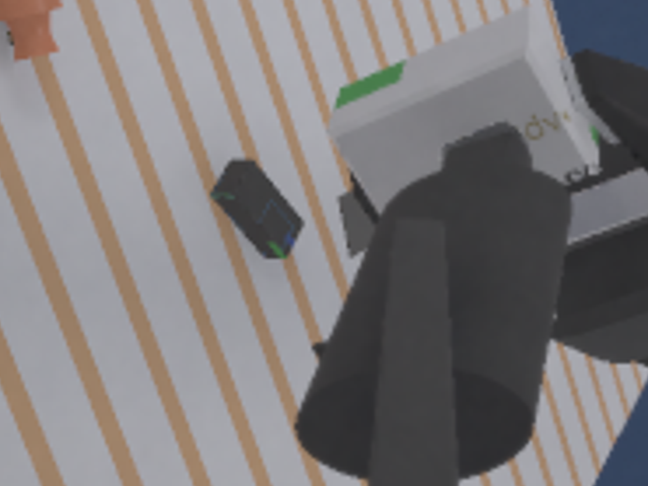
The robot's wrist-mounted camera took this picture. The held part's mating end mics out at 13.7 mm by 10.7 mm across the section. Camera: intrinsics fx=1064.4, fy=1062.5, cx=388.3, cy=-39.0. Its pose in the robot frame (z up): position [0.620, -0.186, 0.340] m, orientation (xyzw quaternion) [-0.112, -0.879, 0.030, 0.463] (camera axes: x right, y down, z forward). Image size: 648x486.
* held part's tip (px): (490, 158)
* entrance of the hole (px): (483, 155)
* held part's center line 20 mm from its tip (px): (465, 242)
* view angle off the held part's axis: 38°
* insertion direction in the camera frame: [0.13, -0.39, 0.91]
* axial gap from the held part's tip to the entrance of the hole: 6.7 mm
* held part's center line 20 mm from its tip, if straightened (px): (484, 237)
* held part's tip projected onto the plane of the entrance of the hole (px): (492, 135)

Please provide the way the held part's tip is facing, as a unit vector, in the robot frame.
[-0.92, -0.32, -0.21]

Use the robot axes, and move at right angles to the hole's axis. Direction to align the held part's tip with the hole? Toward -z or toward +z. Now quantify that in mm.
2.5 mm -z

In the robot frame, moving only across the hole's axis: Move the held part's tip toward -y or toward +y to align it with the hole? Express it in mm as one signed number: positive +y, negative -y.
+3.3

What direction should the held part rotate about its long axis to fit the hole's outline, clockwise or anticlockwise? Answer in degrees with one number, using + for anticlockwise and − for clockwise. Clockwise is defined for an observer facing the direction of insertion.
+2

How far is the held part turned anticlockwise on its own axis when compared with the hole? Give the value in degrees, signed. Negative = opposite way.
-2

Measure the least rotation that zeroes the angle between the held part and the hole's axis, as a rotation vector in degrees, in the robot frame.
[3, -8, 0]

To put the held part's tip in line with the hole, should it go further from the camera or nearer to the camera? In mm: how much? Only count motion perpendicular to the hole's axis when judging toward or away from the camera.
4.0 mm further

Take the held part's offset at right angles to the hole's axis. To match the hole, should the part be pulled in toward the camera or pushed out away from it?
Pushed out

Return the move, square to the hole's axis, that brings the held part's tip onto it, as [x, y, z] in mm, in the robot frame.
[-0.1, 3.3, -2.5]

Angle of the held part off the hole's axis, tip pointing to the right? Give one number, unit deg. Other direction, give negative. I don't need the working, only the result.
+8

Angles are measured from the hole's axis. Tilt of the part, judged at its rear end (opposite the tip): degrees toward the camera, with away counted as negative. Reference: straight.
-4°

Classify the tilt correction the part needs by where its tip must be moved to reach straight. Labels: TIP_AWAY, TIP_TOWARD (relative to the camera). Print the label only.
TIP_AWAY
